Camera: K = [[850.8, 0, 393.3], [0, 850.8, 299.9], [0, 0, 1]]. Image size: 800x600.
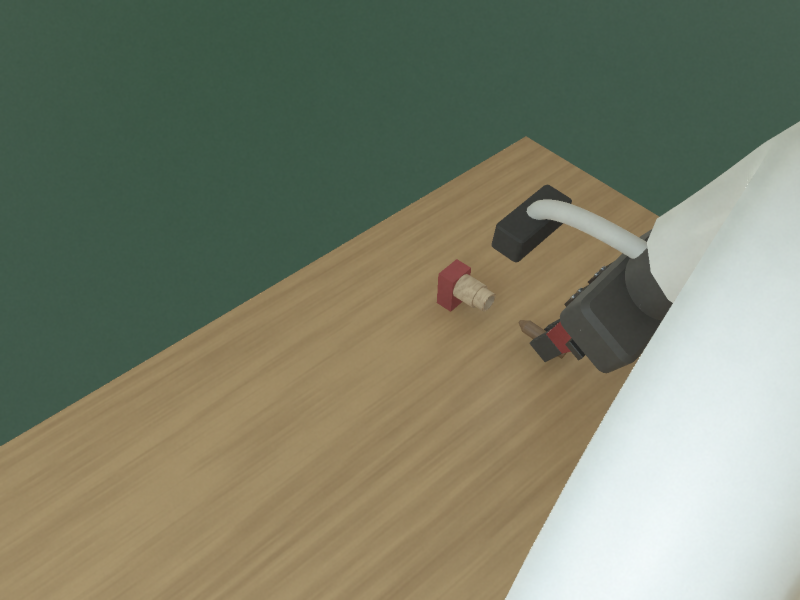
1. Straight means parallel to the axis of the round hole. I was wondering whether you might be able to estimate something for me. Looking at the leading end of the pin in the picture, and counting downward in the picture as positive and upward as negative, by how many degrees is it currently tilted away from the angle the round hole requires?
-2°
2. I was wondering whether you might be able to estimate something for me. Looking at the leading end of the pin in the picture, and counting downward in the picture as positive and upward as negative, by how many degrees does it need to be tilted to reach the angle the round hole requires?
+2°
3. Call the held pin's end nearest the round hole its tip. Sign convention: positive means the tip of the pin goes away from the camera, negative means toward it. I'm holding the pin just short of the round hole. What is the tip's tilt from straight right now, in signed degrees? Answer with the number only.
-10
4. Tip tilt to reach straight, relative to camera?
10° away from the camera.
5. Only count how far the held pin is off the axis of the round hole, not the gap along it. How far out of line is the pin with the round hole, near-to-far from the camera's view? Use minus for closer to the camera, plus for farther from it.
+7.6 mm
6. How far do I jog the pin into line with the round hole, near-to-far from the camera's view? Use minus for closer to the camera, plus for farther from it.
-7.6 mm
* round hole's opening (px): (489, 302)
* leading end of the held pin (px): (519, 321)
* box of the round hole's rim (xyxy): [483, 295, 494, 309]
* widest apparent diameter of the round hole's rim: 17 px
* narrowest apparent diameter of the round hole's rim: 6 px
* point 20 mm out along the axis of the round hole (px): (508, 315)
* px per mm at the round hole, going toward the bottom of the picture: 1.2
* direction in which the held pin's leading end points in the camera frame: [-0.78, -0.55, 0.30]
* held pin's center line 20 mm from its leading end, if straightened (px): (539, 334)
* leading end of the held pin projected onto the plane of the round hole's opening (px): (492, 304)
